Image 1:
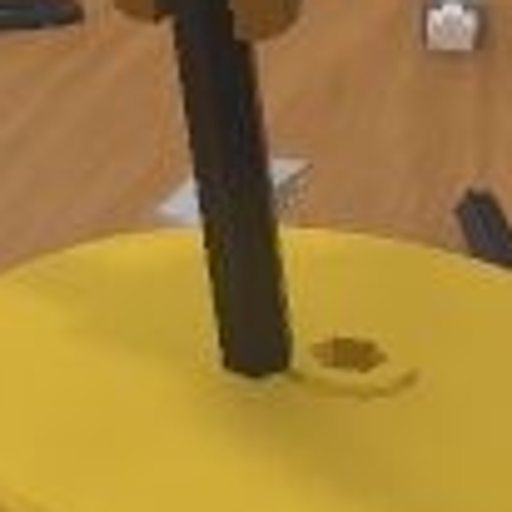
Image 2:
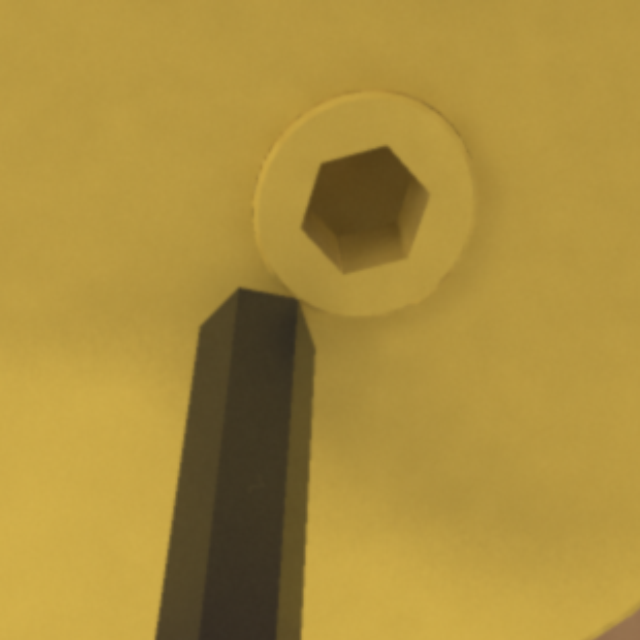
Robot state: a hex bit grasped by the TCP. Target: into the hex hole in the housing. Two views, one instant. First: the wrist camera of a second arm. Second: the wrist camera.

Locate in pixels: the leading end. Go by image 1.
(259, 359)
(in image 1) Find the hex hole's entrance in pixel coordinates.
(349, 354)
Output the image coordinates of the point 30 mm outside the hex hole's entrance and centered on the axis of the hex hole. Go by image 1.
(358, 109)
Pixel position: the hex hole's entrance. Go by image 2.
(364, 211)
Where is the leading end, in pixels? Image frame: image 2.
(258, 333)
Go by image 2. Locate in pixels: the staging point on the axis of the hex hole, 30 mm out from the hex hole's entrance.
(395, 340)
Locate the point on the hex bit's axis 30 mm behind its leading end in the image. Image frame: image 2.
(233, 587)
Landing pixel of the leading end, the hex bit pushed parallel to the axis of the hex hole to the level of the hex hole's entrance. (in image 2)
(257, 330)
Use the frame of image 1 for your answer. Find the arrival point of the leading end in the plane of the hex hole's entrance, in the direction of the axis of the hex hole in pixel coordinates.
(258, 367)
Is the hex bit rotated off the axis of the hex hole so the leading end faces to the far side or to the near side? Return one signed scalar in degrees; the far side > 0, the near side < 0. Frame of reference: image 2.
-13.3
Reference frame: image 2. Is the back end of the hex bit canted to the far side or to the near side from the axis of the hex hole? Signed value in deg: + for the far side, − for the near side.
13.3
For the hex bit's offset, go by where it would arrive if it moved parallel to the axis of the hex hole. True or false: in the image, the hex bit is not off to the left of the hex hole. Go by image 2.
False
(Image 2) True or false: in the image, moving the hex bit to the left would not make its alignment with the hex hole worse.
False
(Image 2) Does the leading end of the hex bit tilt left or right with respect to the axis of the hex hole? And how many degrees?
Right, 4.8 deg
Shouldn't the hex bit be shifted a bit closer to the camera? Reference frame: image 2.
Yes
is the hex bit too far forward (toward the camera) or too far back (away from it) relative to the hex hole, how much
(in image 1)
too far forward, 5.3 mm
